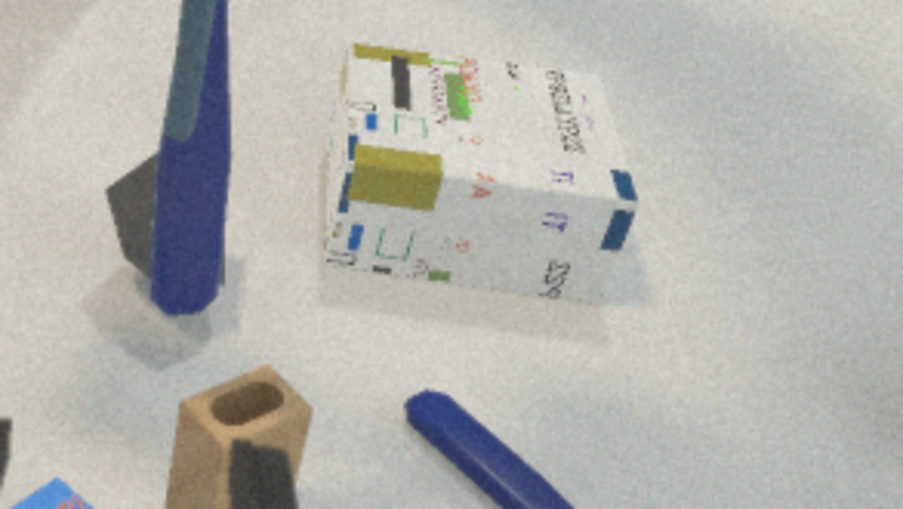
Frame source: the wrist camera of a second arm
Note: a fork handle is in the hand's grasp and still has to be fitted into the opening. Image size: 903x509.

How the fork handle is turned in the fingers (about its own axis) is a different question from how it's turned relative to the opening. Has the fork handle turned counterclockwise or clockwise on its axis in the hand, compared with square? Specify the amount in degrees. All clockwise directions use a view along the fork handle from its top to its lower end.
counterclockwise, 29 deg
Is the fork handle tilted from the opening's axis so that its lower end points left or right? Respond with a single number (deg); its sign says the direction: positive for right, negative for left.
3
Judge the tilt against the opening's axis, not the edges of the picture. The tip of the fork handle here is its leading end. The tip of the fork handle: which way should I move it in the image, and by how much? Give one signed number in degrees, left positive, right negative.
3°
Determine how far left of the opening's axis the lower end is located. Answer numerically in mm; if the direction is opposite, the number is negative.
16
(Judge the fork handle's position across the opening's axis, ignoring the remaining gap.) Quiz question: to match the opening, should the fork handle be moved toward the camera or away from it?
Toward it
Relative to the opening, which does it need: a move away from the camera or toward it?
toward
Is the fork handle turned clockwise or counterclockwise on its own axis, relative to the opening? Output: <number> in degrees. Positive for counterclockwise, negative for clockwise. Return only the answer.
-22
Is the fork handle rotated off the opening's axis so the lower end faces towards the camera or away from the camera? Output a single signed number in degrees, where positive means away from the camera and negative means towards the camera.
0
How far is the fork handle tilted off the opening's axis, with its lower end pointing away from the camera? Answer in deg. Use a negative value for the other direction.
0
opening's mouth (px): (247, 403)
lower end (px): (182, 309)
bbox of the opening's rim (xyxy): [209, 381, 283, 426]
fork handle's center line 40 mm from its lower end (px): (195, 141)
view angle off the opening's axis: 46 deg
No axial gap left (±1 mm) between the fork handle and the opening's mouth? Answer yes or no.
no
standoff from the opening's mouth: 20 mm
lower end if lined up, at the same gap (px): (260, 330)
